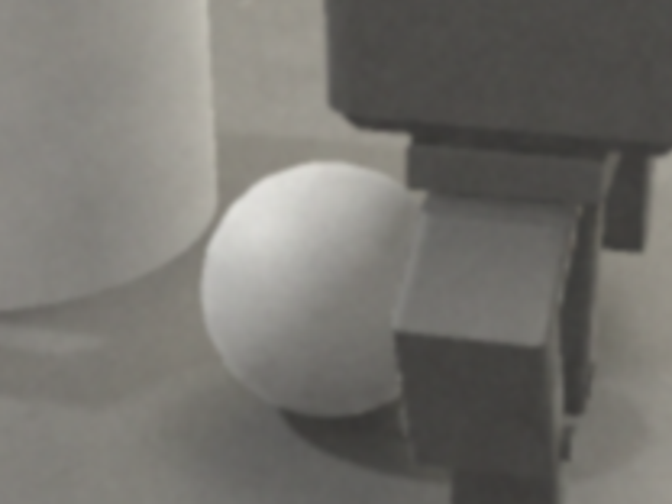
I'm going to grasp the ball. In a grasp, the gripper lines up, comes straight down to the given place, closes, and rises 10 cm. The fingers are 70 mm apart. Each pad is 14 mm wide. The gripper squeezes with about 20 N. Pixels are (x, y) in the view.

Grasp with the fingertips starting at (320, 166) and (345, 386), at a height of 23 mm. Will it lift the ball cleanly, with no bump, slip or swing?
Yes.
